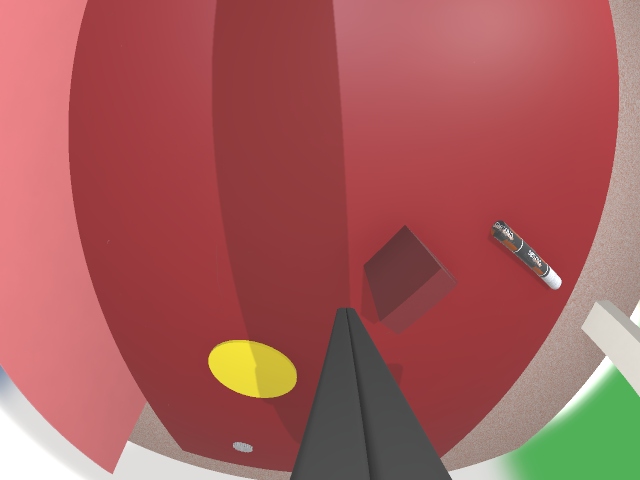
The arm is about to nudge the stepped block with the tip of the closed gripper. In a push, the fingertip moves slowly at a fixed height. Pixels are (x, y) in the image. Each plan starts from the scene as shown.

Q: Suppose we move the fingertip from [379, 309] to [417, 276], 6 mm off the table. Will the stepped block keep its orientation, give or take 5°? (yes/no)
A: no

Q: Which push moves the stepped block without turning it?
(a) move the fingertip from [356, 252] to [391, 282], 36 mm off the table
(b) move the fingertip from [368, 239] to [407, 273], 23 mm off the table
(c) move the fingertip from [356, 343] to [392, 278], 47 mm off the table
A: (b)

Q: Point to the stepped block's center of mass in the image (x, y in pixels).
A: [409, 276]

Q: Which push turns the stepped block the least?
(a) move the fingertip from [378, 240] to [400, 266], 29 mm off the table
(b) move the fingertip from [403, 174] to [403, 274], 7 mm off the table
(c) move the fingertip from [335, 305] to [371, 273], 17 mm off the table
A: (a)
